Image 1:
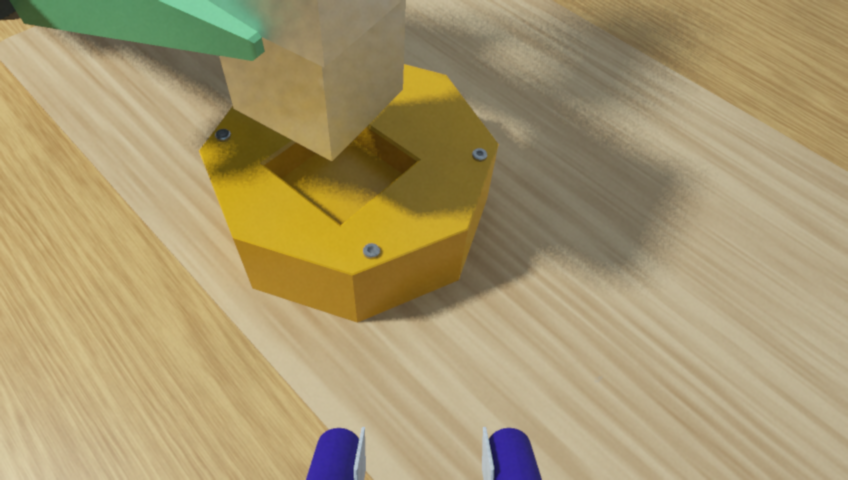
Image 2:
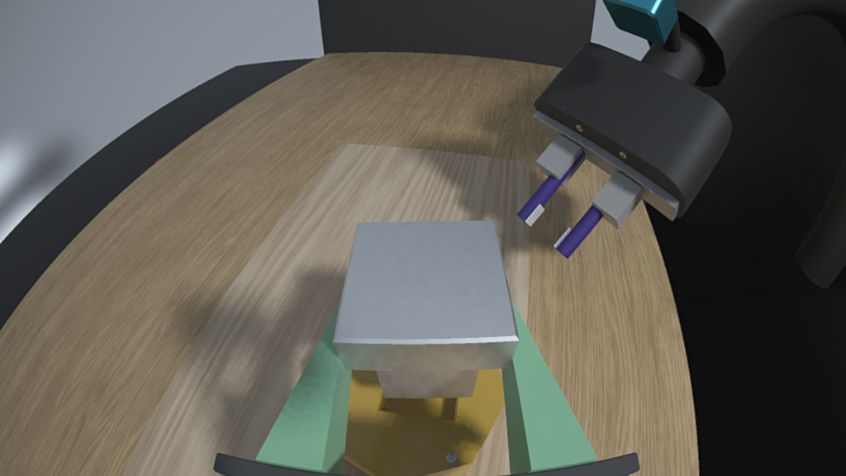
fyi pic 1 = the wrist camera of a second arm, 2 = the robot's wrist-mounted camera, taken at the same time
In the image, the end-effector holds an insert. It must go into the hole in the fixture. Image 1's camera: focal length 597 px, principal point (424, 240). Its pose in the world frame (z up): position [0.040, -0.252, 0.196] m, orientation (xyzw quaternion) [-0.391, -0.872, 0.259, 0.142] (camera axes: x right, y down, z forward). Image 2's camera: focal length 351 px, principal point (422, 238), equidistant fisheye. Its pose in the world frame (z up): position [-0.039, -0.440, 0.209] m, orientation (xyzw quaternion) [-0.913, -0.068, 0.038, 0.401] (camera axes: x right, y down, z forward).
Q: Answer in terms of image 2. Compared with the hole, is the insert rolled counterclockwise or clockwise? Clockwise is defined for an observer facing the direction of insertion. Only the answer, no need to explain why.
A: Counterclockwise
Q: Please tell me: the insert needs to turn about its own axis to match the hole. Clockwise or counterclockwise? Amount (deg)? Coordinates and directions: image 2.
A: 9 degrees clockwise
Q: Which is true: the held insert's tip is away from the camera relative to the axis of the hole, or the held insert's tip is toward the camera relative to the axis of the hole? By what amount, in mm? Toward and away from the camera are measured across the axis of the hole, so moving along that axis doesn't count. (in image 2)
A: 3 mm toward
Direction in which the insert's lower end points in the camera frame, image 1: [-0.05, 0.57, 0.82]
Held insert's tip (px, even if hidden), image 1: (320, 101)
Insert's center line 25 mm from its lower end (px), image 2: (427, 333)
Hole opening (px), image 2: (422, 381)
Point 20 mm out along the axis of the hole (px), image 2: (421, 365)
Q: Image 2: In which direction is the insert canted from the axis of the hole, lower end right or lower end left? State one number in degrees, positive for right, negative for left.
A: 1
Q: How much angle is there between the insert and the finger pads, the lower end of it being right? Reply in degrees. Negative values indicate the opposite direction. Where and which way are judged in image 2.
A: 1
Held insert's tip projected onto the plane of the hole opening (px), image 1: (328, 164)
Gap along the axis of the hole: 29 mm
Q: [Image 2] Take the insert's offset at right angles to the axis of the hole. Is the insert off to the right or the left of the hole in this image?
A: The right
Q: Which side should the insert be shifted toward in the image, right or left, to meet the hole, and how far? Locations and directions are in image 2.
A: Left, 3 mm
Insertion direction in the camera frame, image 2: [0.02, 0.74, 0.68]
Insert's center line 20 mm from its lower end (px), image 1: (314, 49)
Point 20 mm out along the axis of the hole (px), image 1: (336, 120)
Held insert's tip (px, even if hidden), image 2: (428, 361)
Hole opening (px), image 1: (341, 161)
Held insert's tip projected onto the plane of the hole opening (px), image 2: (428, 386)
